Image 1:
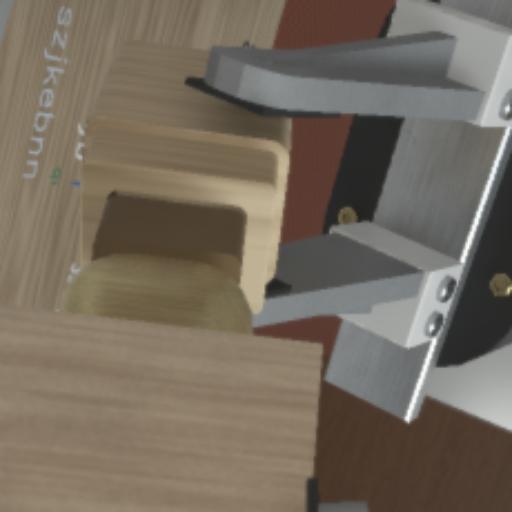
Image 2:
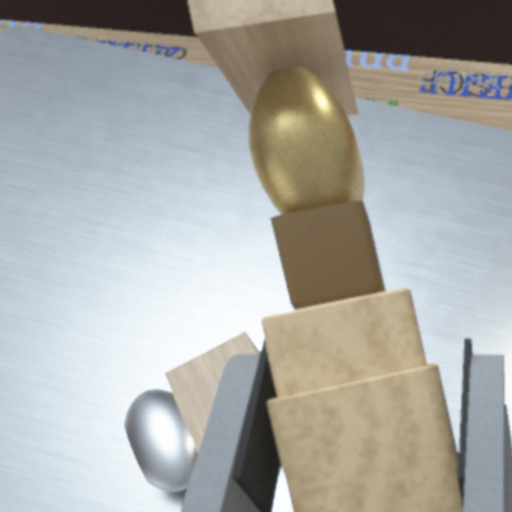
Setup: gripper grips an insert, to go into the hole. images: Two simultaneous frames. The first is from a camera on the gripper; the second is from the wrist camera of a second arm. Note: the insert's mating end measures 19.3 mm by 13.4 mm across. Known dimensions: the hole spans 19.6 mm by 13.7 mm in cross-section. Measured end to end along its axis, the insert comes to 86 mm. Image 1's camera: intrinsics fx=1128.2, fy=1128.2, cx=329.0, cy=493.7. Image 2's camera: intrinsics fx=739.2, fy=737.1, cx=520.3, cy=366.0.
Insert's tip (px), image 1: [174, 243]
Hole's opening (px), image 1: [175, 242]
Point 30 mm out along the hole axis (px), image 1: [150, 358]
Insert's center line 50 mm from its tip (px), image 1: [128, 463]
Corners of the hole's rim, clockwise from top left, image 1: [107, 188], [248, 207], [239, 292], [105, 275]
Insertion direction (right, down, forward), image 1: [0.00, -0.64, 0.77]
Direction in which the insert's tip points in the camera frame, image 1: [0.00, -0.65, 0.76]
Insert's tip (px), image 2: [343, 305]
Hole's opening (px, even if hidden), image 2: [344, 308]
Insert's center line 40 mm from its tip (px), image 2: [284, 50]
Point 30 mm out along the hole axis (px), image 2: [300, 118]
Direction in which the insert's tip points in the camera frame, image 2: [0.22, 0.98, 0.04]
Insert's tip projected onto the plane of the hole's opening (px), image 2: [344, 308]
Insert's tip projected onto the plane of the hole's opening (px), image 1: [175, 241]
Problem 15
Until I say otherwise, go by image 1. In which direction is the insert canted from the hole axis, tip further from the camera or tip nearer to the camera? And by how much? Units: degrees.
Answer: 0 degrees
